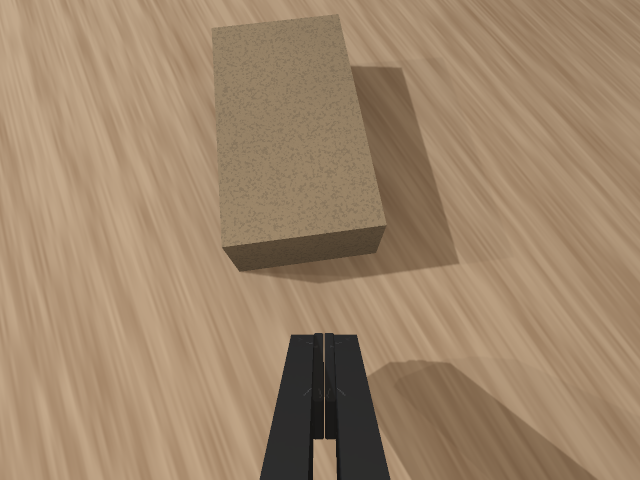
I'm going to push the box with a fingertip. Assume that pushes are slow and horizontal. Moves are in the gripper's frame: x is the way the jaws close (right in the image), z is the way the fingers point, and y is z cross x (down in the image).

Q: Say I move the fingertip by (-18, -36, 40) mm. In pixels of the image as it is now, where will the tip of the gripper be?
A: (267, 177)

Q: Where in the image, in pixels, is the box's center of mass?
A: (291, 137)

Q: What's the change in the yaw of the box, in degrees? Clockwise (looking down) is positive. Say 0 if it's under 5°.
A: 11
